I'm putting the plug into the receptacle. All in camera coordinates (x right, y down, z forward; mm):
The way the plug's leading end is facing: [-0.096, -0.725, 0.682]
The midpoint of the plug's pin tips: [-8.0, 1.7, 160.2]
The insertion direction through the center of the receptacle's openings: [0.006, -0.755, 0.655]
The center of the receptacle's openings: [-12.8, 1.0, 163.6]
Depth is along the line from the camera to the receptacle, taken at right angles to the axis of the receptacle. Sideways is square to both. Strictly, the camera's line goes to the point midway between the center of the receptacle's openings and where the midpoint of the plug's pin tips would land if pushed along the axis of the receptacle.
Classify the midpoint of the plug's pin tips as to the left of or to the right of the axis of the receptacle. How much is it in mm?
4.6 mm right
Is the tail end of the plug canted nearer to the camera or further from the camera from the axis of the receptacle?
Nearer
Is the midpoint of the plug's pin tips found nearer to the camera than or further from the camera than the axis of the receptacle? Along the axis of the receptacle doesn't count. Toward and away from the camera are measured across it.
Nearer
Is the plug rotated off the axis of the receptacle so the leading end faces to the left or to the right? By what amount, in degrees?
6° left
